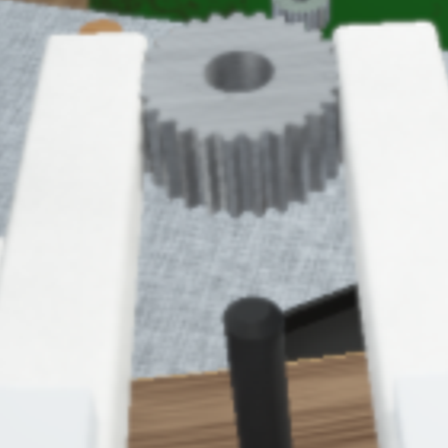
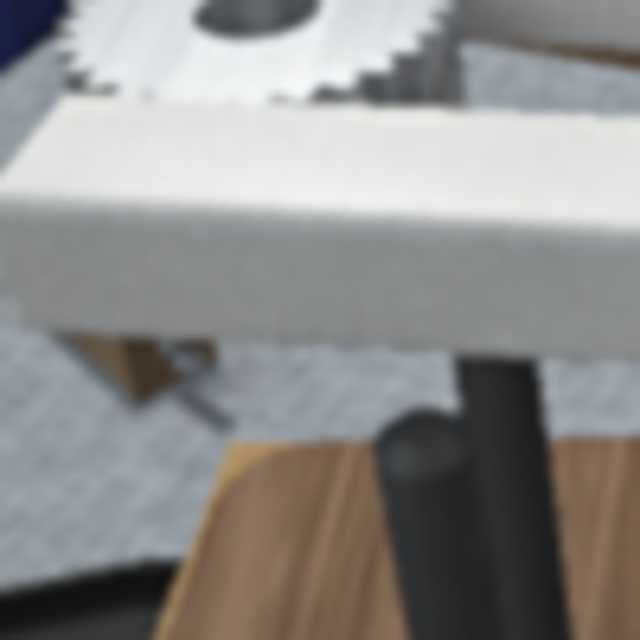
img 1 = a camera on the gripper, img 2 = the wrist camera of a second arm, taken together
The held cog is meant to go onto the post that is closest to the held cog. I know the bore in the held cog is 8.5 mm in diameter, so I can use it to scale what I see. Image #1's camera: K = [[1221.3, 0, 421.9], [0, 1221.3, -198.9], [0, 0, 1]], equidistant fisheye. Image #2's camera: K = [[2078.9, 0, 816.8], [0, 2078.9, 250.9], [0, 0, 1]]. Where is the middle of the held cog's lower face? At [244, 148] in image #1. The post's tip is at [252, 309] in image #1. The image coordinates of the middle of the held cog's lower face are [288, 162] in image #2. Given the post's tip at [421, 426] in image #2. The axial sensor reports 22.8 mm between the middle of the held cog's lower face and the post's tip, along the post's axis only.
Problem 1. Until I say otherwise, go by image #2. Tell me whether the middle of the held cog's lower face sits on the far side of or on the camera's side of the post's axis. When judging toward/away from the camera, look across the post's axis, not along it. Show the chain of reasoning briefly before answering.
Image #2: leading end at [288, 162], post at [421, 426]
Image #1: leading end at [244, 148], post at [252, 309]
Let g be the gap along the axis, d the offset away from image #2's camera, and s the offset to the right in image #2
s ≈ -5.9 mm
In image #2 it looks 19.5 mm out along the axis: 0.78 g + 0.63 d + 0.01 s = 19.5
In image #1 it looks 0.8 mm across the axis (right is positive): 0.94 d + 0.34 s = 0.8
Solving: g = 22.7 mm, d = 3.0 mm
=> far side
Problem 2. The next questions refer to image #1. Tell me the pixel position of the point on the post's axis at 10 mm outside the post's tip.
[247, 257]
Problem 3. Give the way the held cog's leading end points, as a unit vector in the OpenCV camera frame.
[-0.03, 0.91, 0.41]
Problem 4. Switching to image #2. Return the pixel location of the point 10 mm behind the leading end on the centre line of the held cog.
[263, 36]
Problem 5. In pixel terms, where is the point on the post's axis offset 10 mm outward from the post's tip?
[403, 319]
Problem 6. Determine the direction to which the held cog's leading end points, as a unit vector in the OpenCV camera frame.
[0.02, 0.82, 0.58]
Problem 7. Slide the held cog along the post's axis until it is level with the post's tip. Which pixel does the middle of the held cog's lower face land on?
[338, 416]
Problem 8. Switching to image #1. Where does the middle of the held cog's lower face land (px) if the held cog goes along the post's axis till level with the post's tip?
[254, 274]
